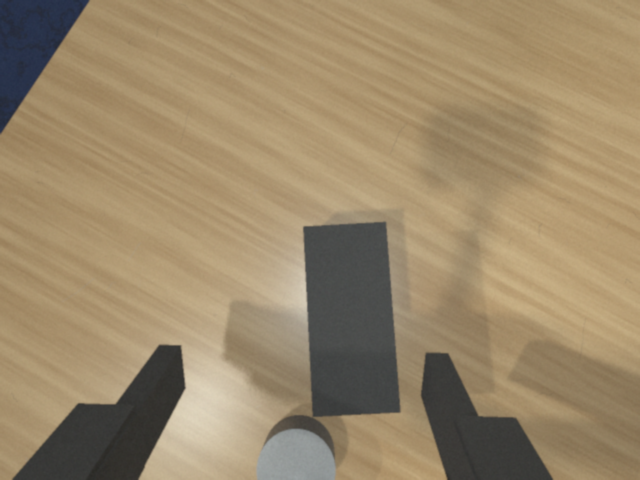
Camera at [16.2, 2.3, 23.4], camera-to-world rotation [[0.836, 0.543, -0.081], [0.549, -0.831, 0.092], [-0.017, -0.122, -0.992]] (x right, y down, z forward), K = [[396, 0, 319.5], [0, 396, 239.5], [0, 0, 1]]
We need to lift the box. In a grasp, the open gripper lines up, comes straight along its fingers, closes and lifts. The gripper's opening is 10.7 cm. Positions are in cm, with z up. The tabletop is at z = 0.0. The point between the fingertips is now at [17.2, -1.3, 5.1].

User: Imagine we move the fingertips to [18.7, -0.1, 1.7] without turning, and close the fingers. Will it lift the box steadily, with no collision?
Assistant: Yes
